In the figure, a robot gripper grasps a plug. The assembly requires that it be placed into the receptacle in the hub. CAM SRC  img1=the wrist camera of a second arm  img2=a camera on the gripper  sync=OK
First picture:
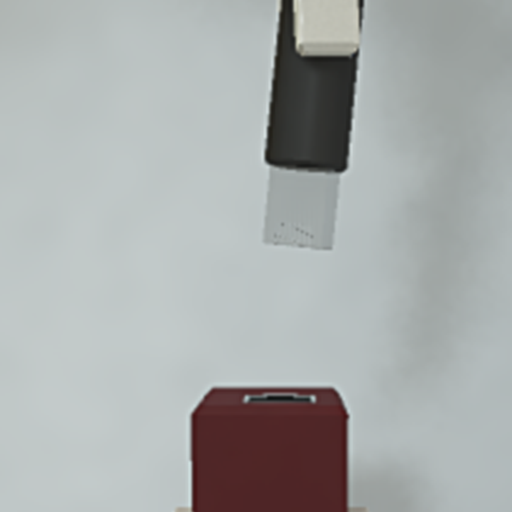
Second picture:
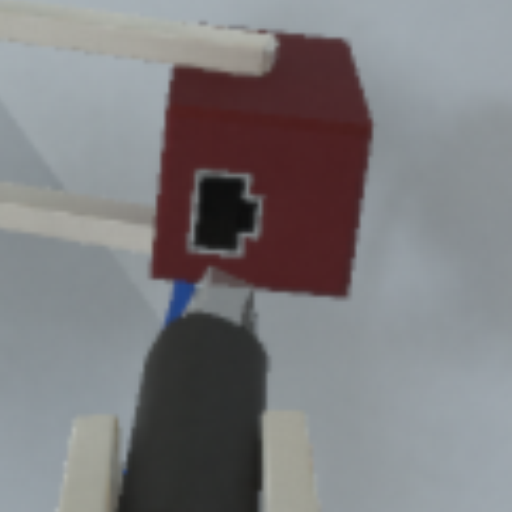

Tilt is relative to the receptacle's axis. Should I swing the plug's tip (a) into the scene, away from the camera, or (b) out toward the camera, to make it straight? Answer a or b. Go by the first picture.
b
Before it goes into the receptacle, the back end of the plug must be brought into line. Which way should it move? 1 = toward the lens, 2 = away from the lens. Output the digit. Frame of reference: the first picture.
2
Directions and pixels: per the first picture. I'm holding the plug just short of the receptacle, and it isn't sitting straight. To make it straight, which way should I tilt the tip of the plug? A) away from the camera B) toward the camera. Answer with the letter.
B
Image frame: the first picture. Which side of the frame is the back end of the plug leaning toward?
Right
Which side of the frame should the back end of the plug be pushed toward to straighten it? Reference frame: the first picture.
Left
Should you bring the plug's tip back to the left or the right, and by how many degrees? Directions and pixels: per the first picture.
The right, 5.6°
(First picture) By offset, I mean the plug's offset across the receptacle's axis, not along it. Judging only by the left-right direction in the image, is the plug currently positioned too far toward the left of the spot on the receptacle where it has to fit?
No
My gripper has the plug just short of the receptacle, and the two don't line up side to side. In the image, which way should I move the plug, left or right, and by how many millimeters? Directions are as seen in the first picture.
Left, 3 mm
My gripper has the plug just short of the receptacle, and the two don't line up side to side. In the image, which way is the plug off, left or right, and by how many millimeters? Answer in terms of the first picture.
Right, 3 mm
